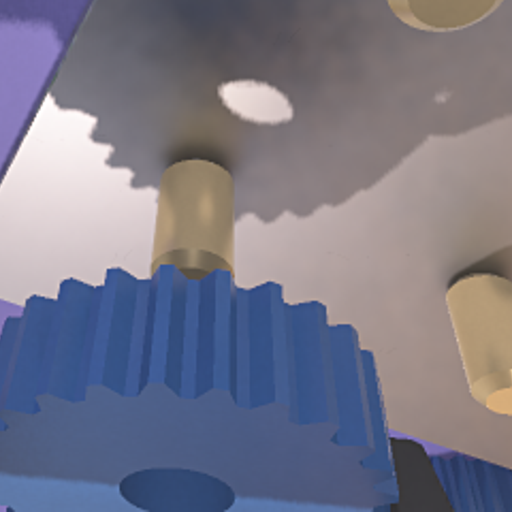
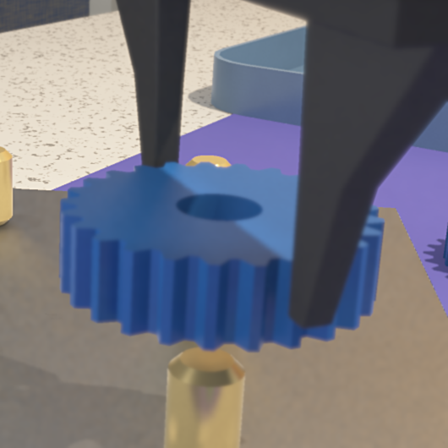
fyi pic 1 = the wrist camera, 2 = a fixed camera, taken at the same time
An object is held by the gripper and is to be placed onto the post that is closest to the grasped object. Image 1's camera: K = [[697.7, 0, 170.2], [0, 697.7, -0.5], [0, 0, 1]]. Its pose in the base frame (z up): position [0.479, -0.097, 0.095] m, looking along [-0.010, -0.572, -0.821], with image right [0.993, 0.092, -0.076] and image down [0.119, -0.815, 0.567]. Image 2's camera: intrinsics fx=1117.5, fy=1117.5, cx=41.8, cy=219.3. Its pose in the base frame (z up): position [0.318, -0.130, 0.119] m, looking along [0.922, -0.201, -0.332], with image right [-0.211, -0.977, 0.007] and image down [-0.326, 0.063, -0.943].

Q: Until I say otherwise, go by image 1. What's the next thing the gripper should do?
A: It's lined up and straight, so slide it straight on.
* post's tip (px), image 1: [191, 285]
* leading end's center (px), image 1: [183, 380]
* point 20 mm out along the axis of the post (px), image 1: [183, 419]
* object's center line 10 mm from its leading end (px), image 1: [179, 458]
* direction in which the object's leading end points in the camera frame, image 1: [0.08, -0.57, 0.82]
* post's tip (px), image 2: [207, 359]
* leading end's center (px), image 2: [214, 283]
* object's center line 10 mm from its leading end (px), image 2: [217, 229]
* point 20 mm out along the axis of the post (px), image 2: [213, 254]
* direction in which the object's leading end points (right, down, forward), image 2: [-0.01, 0.94, 0.33]
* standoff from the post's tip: 14.7 mm
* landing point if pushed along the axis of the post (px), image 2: [209, 359]
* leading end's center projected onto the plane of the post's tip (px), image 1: [189, 286]
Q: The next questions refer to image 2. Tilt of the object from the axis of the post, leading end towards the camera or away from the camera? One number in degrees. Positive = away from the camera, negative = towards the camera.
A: 0.0
